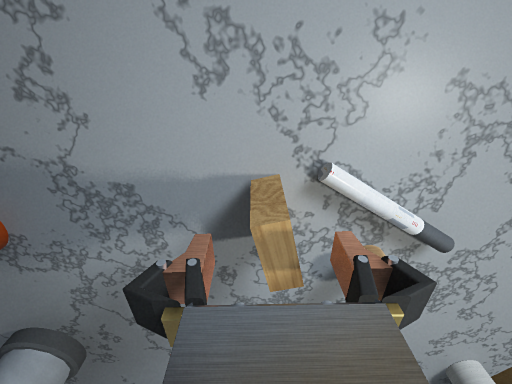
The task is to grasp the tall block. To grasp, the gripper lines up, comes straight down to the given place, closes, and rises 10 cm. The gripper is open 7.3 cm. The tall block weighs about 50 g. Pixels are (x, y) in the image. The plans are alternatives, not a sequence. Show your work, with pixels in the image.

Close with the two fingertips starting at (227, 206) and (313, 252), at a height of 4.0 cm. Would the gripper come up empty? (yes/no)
Way in: clear.
The fingers overlap it by 2.3 cm from their tips.
Width at the pads: 4.7 cm
Once gripped, the pads press on it head-on.
Weight: about 50 g
Center of mass: (275, 228), 0.4 cm horizontally from the middle of where it's gripped
The pads can hold that.
Answer: no

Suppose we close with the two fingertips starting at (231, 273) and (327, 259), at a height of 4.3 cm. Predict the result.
Way in: clear.
The fingers overlap it by 1.9 cm from their tips.
Width at the pads: 2.3 cm
Once gripped, the pads press on it head-on.
Weight: about 50 g
Center of mass: (275, 228), 2.4 cm horizontally from the middle of where it's gripped
The pads can hold that.
Answer: It's held firmly, and lifts cleanly.
